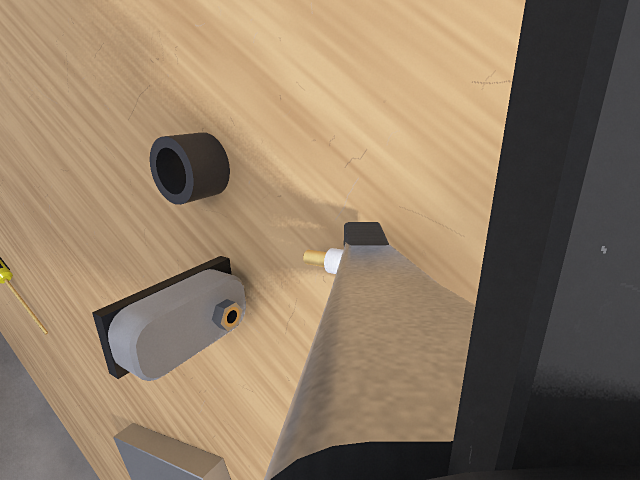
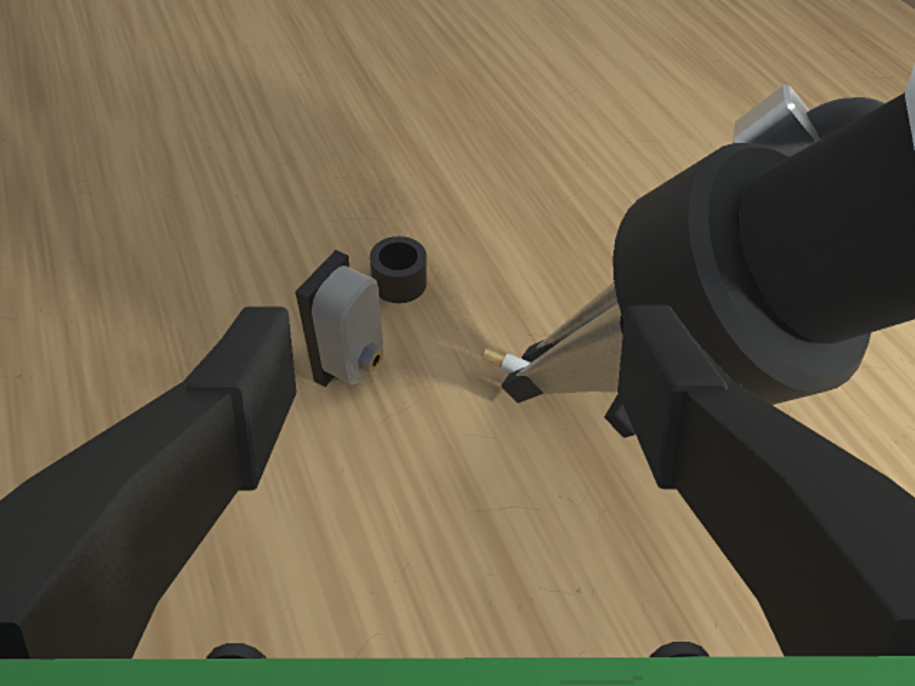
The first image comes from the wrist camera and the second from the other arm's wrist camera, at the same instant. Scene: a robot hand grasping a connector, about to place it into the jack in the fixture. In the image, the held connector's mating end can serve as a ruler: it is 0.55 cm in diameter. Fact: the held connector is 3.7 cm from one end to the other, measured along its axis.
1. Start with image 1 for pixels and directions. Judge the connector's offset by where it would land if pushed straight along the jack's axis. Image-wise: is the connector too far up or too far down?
Too far up

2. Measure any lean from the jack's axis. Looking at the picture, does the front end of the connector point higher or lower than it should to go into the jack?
lower

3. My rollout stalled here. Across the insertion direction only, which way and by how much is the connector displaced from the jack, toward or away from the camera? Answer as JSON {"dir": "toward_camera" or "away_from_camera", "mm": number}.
{"dir": "toward_camera", "mm": 13.7}

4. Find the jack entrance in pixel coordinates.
[231, 316]

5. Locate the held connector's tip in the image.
[306, 256]

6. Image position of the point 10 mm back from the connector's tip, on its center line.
[328, 260]

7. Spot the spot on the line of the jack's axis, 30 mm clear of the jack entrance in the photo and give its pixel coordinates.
[284, 337]

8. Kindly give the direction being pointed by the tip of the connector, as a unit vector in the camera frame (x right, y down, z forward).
[-0.83, -0.11, 0.55]

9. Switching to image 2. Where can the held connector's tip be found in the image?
[483, 353]

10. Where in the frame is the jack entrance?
[376, 360]

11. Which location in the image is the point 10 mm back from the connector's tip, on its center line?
[502, 361]

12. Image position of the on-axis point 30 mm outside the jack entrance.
[432, 388]

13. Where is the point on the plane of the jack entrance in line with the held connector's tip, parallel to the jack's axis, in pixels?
[415, 321]

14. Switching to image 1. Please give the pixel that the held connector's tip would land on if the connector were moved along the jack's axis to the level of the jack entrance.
[234, 240]

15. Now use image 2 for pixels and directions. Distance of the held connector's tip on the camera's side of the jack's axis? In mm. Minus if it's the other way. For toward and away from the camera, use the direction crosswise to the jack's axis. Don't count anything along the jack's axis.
-24.3

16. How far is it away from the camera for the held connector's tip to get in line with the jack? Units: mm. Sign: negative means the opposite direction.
-24.3
